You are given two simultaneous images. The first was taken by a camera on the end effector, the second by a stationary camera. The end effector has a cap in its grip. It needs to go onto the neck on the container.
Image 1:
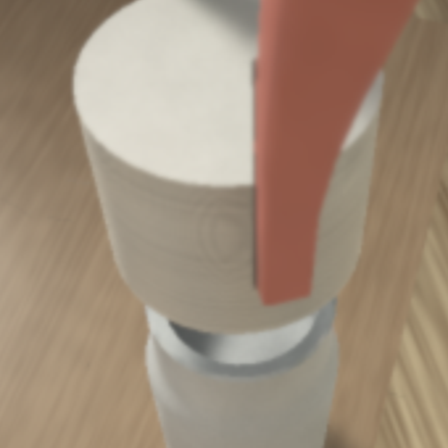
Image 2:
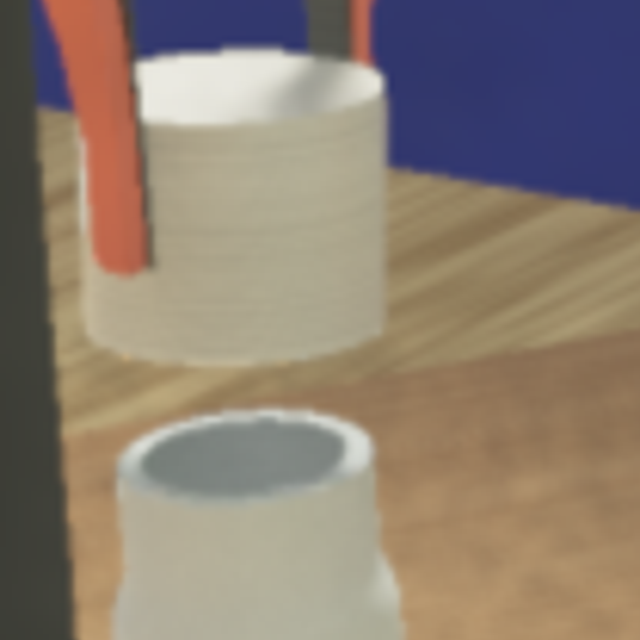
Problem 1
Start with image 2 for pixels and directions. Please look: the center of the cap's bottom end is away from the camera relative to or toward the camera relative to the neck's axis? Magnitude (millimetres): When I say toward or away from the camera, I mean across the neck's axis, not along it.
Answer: Away, 0.5 mm
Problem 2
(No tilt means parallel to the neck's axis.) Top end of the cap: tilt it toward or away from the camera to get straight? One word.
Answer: toward
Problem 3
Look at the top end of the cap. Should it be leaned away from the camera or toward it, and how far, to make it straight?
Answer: Toward the camera, 3 degrees
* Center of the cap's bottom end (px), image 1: (238, 232)
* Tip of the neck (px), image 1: (241, 294)
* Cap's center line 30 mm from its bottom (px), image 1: (229, 74)
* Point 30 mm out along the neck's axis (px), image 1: (238, 181)
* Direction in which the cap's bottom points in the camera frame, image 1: [-0.01, 0.55, 0.84]
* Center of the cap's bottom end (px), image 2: (235, 325)
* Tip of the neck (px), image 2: (243, 454)
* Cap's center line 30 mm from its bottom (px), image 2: (229, 89)
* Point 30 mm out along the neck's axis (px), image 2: (224, 228)
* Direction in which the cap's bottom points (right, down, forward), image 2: [0.05, 0.94, 0.35]
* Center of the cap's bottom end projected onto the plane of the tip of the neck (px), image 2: (245, 453)
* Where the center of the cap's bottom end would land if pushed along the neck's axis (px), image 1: (239, 291)
